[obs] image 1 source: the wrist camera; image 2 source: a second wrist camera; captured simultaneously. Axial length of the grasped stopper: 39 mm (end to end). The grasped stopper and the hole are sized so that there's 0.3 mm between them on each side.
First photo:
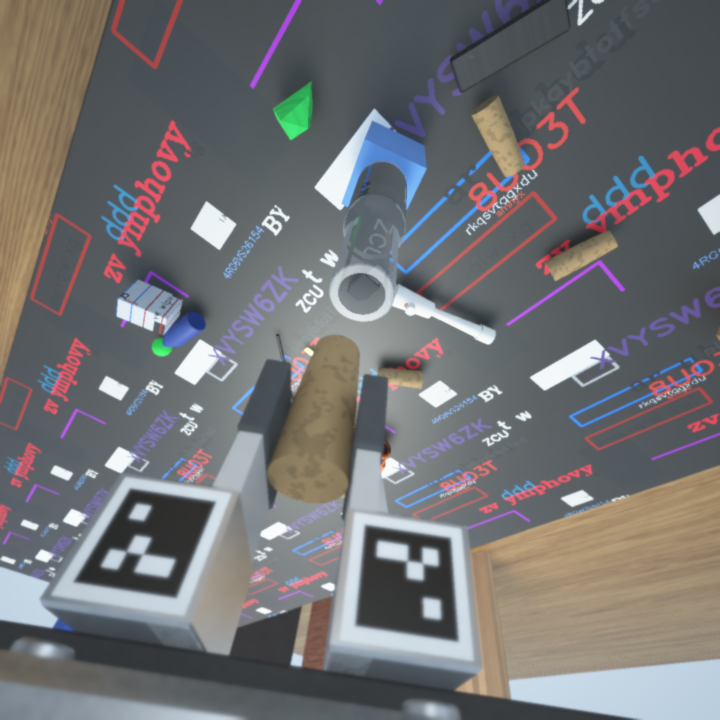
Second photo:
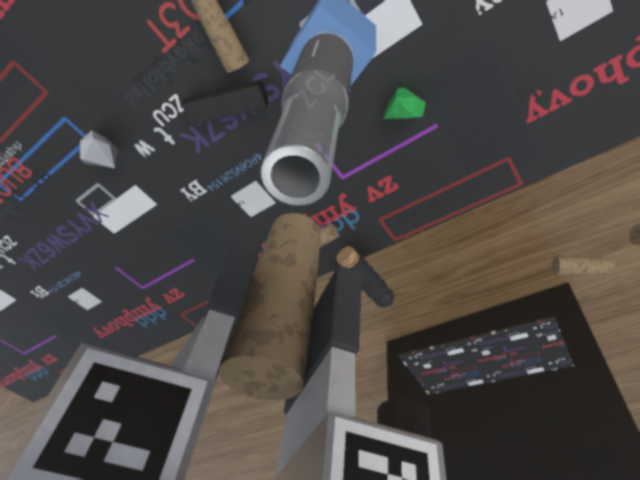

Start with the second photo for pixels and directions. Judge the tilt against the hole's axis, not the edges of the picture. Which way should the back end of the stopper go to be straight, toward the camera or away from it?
Toward the camera, by 3°.

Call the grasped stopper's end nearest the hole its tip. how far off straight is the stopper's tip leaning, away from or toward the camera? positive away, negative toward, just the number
-3°

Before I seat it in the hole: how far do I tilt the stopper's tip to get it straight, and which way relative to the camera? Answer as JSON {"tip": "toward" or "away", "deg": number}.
{"tip": "away", "deg": 3}

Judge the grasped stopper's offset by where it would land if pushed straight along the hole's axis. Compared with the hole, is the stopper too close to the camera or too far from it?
Too close

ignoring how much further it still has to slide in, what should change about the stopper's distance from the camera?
make it farther

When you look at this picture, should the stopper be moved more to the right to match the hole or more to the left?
left

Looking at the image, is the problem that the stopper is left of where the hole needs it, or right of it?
It's right of it.
